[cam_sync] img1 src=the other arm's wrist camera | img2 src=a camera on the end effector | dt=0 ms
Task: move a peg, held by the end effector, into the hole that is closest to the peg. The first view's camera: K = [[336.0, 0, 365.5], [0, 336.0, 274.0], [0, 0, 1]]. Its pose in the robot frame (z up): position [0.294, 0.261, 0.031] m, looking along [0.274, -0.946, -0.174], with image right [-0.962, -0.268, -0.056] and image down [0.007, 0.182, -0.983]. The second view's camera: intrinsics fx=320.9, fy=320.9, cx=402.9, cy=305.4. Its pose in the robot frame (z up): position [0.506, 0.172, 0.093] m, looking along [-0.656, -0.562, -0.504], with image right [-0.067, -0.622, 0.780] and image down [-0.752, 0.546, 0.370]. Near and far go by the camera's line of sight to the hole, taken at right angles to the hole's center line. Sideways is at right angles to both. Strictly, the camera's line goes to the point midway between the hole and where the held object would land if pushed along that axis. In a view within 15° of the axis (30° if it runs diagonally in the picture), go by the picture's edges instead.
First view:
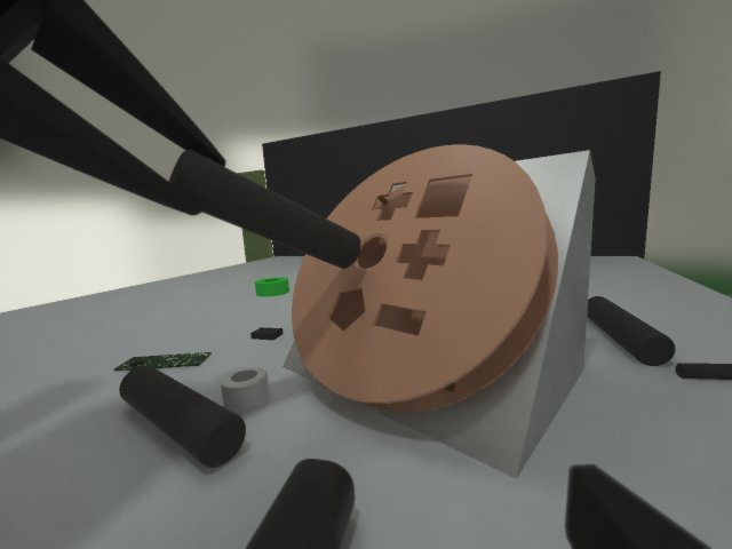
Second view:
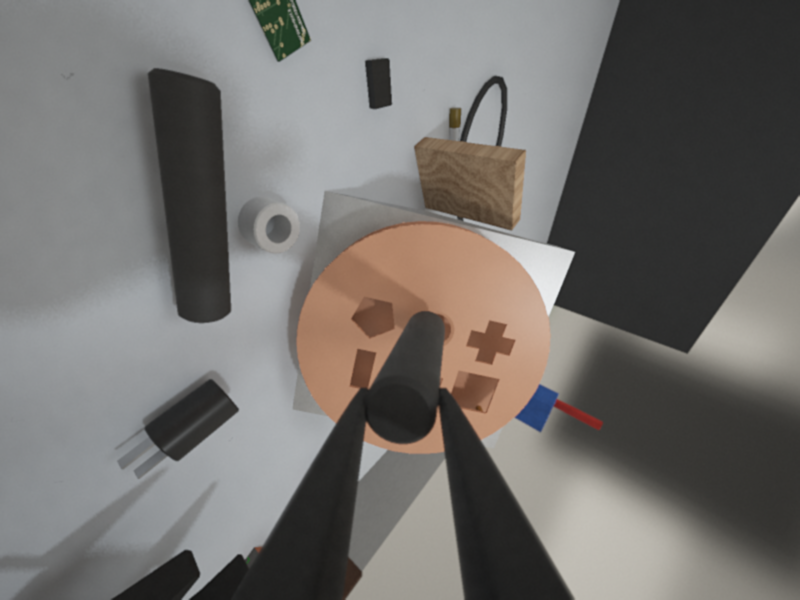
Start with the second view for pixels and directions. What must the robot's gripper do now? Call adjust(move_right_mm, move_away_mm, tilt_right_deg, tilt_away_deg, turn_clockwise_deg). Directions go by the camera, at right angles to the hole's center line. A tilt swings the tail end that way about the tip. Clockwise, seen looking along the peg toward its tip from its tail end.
adjust(4.4, 7.4, 7, 10, 0)
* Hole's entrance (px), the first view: (370, 251)
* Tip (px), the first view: (350, 251)
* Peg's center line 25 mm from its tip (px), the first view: (319, 237)
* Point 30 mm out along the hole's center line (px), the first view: (341, 226)
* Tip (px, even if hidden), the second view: (426, 328)
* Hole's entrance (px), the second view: (433, 330)
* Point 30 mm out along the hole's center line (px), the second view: (437, 351)
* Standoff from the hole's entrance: 11.7 mm
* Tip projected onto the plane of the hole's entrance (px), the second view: (424, 321)
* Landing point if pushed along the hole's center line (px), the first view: (361, 260)

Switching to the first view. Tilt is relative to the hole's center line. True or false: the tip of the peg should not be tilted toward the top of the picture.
True

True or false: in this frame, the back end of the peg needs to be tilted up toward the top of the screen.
True

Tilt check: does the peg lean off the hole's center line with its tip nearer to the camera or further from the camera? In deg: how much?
1° nearer

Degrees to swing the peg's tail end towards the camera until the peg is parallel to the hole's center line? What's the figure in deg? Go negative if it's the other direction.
1
